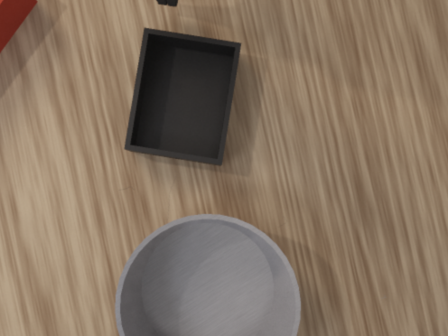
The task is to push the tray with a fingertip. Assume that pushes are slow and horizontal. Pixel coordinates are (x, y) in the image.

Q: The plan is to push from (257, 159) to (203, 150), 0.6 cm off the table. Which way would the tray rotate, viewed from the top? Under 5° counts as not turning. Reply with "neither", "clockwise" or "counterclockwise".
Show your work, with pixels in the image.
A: In the image, it goes mostly left.
The center of mass is at (184, 100).
The push's line passes below the center of mass.
Pushing left, below the center of mass, turns it clockwise.
Answer: clockwise
